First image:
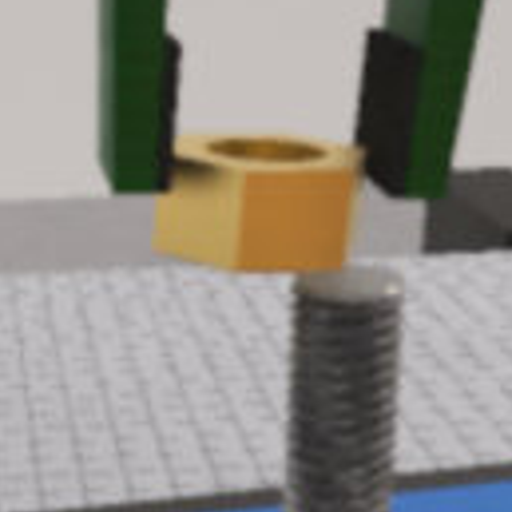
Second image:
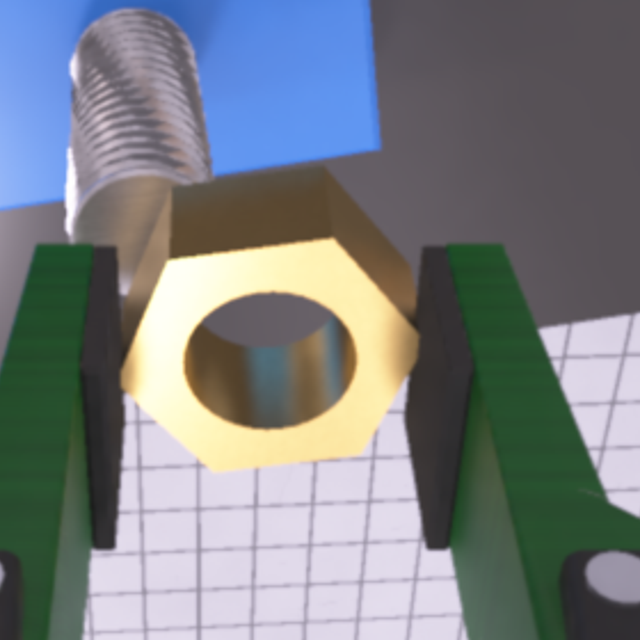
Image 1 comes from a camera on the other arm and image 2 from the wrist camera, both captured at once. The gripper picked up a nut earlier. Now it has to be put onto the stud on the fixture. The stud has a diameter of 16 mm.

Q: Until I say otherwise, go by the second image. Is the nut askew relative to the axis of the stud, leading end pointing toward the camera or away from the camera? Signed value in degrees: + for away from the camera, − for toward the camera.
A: 0

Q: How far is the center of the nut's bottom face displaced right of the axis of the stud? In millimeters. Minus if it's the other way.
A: 11.7

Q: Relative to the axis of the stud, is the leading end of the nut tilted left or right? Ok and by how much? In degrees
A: Right, 4°

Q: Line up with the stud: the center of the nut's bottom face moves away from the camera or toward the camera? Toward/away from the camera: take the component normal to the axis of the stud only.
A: Toward
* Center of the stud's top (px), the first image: (348, 278)
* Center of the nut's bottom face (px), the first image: (255, 249)
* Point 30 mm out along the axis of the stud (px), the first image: (361, 52)
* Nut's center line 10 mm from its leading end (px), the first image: (263, 176)
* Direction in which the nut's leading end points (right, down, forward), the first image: [-0.02, 0.92, 0.40]
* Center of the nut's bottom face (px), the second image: (265, 282)
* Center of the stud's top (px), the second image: (144, 237)
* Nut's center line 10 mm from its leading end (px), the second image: (268, 340)
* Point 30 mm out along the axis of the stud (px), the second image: (155, 422)
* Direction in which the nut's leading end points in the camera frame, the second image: [0.00, -0.60, 0.80]
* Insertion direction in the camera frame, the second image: [-0.07, -0.60, 0.80]
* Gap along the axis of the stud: 3.7 mm
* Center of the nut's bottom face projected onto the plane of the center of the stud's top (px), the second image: (261, 263)
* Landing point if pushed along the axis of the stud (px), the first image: (255, 275)

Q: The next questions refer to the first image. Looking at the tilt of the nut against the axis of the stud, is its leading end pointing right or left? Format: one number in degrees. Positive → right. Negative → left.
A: -4

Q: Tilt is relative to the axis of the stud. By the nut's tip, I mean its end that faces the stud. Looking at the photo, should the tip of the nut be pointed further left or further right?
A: It should be pointed further right.
